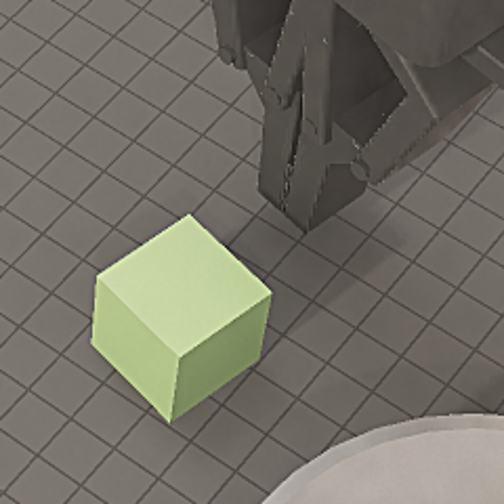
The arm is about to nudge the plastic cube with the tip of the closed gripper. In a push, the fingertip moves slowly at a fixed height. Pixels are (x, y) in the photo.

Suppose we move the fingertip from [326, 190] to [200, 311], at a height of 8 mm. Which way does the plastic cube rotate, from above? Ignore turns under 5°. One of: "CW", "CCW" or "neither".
neither
